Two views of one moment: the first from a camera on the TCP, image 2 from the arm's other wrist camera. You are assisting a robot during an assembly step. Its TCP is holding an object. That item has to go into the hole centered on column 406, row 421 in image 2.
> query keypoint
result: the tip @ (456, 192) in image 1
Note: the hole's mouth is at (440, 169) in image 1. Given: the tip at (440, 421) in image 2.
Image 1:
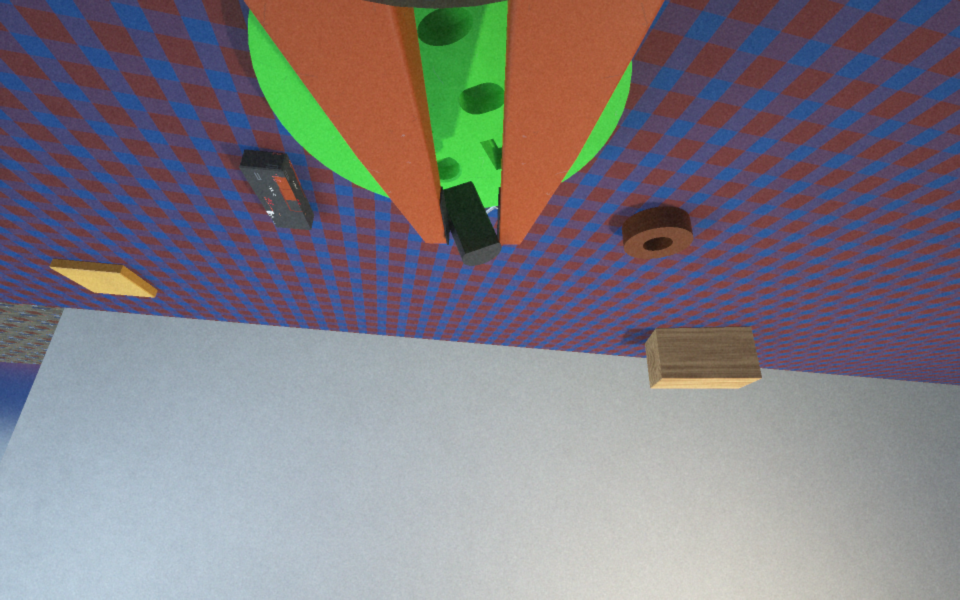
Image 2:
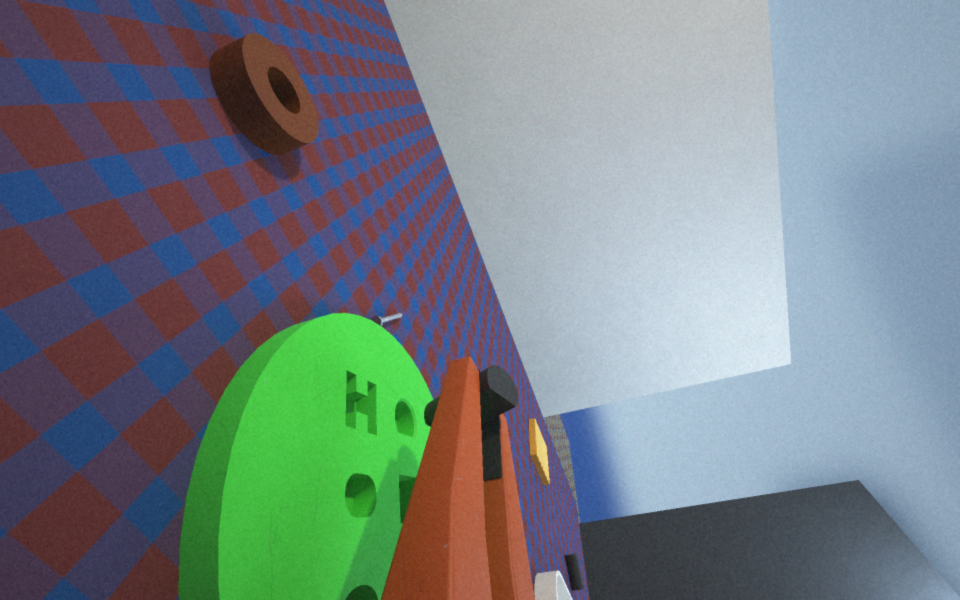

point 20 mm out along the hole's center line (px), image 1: (437, 208)
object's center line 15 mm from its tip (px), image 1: (468, 222)
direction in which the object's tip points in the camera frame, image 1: [-0.35, -0.86, 0.37]
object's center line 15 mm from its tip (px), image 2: (470, 404)
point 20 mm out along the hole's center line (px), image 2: (452, 410)
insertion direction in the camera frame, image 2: [-0.94, 0.27, 0.22]
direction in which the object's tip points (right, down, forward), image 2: [-0.74, 0.51, 0.44]
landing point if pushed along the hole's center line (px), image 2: (392, 432)
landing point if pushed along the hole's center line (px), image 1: (458, 153)

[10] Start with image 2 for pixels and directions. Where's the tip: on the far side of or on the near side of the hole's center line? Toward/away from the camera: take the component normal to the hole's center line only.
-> near side

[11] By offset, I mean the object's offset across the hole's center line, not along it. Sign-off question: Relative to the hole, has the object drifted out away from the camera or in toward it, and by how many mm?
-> In toward the camera, 13 mm

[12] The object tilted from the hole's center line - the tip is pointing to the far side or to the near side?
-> far side

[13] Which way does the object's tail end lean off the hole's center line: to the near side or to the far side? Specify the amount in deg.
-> near side, 18°

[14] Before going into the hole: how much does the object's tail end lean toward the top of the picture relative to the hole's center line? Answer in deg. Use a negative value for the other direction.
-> +12

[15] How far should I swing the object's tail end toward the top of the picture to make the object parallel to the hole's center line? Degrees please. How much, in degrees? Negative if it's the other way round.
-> -12

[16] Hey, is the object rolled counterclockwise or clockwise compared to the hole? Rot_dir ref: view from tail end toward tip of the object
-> clockwise

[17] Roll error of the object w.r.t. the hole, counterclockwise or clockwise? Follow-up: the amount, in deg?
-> clockwise, 22°

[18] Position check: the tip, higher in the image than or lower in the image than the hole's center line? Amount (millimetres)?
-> lower, 3 mm

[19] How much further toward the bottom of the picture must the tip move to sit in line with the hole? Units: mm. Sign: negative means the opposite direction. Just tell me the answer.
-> -3

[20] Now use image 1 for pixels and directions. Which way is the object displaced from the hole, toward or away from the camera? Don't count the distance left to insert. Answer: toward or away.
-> toward

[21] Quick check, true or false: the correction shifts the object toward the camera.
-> False
